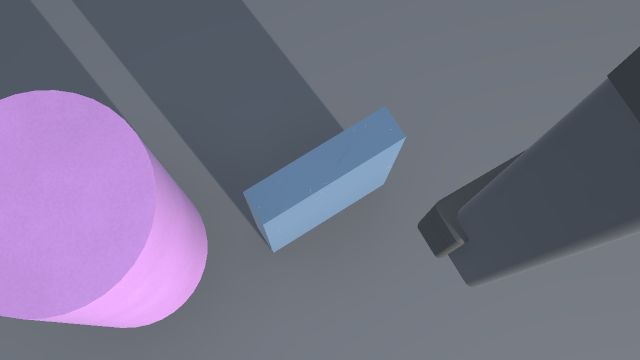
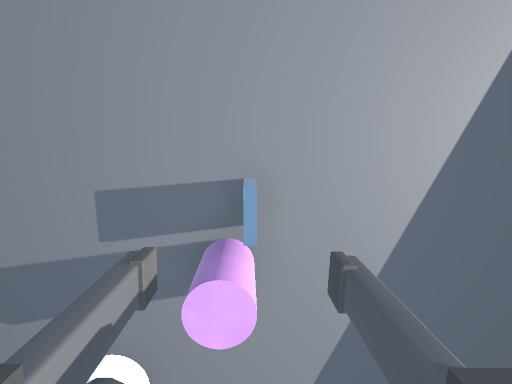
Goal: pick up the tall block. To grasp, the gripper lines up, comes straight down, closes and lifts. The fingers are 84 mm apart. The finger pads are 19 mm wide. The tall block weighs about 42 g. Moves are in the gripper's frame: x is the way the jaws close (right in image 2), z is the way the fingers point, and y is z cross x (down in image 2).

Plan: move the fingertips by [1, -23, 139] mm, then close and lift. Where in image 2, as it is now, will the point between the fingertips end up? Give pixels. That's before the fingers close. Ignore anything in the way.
[247, 185]

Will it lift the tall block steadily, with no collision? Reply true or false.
true

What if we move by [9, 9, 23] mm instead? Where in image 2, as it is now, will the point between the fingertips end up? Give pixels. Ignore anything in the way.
[258, 268]

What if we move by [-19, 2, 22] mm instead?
[210, 257]

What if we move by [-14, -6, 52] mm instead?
[223, 227]

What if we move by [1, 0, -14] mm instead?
[245, 285]

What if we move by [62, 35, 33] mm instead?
[341, 301]

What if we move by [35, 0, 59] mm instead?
[294, 234]

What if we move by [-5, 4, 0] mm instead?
[233, 278]

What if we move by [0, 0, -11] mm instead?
[243, 281]
